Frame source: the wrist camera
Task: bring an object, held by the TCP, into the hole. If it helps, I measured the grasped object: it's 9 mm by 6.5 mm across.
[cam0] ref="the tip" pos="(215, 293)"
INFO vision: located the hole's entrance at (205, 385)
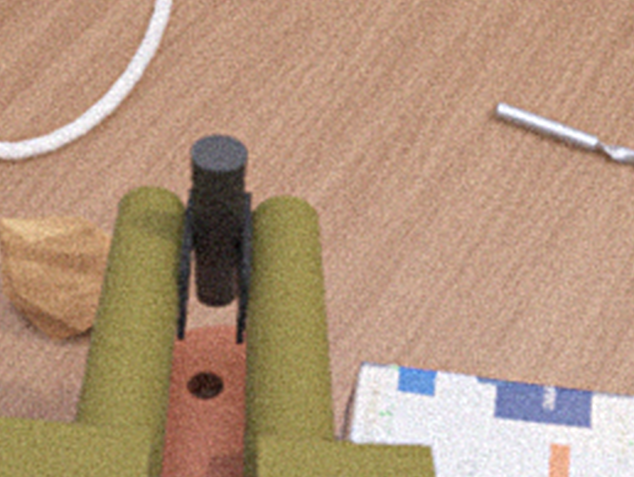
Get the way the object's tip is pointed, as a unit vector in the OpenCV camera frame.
[-0.04, 0.43, 0.90]

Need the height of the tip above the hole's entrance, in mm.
57 mm

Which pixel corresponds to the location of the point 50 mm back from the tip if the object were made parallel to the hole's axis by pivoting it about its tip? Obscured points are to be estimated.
(196, 180)

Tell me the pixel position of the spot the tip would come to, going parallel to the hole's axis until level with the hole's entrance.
(229, 370)

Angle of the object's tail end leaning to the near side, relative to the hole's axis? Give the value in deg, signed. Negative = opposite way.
1

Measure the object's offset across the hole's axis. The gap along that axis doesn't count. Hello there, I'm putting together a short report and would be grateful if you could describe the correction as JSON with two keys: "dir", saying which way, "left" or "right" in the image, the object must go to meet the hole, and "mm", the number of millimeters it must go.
{"dir": "left", "mm": 8}

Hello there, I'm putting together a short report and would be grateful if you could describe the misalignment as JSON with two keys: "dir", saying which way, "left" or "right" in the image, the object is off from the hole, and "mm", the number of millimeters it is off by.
{"dir": "right", "mm": 8}

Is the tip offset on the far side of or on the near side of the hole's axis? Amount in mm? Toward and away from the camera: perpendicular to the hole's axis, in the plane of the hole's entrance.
far side, 3 mm

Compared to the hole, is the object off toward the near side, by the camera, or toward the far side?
Toward the far side, 3 mm.

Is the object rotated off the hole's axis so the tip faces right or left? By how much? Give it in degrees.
left, 4°

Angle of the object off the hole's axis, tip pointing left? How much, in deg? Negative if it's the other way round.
4
